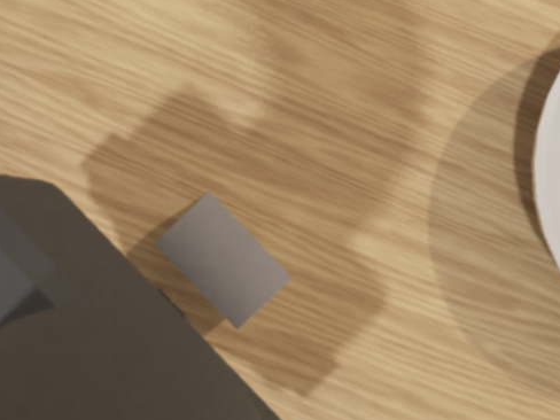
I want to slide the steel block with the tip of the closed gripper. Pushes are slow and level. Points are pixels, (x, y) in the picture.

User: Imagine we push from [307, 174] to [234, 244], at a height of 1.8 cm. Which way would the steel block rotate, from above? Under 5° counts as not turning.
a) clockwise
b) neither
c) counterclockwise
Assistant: b
